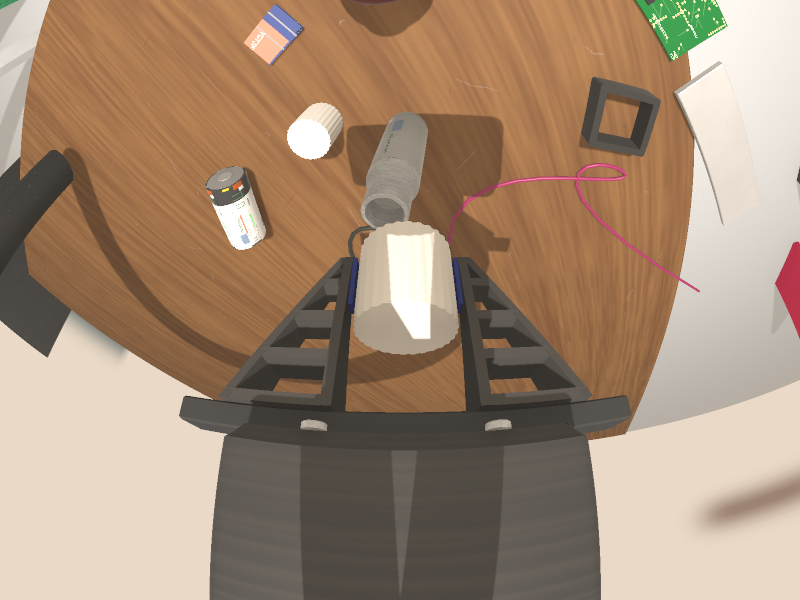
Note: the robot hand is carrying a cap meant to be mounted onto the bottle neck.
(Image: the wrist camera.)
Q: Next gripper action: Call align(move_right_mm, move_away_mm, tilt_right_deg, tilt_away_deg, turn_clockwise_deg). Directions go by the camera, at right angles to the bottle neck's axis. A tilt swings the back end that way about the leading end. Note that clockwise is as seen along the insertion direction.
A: align(-10.3, 16.9, -7, 1, 0)

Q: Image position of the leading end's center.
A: (405, 254)

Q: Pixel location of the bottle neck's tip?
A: (384, 213)

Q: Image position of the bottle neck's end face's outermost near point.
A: (387, 195)

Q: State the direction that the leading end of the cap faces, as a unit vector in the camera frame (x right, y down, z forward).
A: [0.01, -0.81, 0.58]

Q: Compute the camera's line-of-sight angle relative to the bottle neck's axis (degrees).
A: 40 degrees

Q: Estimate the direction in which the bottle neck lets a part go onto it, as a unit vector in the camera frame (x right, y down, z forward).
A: [0.13, -0.81, 0.58]

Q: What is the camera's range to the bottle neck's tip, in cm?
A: 13.8 cm

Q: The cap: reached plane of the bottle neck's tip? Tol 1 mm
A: no

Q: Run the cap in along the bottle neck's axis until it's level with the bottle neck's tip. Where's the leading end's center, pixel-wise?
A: (416, 187)

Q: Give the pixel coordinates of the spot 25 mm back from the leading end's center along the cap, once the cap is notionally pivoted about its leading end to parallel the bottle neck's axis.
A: (394, 324)

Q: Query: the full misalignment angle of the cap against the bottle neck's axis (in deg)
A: 7 degrees
